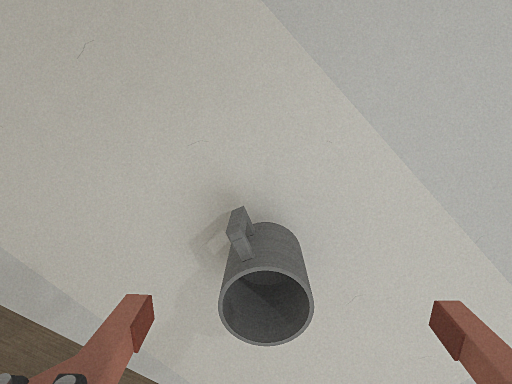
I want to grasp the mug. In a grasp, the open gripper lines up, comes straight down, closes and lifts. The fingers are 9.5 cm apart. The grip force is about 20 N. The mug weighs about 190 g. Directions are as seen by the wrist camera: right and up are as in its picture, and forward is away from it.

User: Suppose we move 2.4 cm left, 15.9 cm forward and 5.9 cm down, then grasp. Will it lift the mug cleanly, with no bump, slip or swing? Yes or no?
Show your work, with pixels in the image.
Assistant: Open fingertips: (189, 302) and (295, 305)
Their height above the table: 5.0 cm
Way in: a finger hits the mug at (299, 328).
Answer: No

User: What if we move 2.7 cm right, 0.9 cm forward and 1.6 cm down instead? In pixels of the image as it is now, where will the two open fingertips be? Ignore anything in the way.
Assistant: (232, 340) and (488, 346)

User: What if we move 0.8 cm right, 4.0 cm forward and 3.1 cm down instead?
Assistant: (199, 338) and (396, 343)

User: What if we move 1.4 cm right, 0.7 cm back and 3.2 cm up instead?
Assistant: (189, 215) and (489, 219)

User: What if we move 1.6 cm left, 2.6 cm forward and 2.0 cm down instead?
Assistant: (138, 328) and (357, 333)

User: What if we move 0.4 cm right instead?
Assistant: (165, 307) and (443, 313)

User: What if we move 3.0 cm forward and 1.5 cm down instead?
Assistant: (176, 314) and (390, 319)
